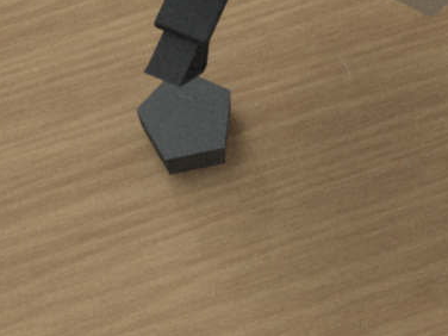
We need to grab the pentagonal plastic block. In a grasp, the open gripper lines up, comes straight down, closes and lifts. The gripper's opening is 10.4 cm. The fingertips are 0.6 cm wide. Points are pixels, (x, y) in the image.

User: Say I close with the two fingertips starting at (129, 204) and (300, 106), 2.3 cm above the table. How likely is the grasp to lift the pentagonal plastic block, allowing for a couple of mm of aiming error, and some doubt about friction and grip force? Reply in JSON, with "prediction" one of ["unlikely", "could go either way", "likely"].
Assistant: {"prediction": "unlikely"}
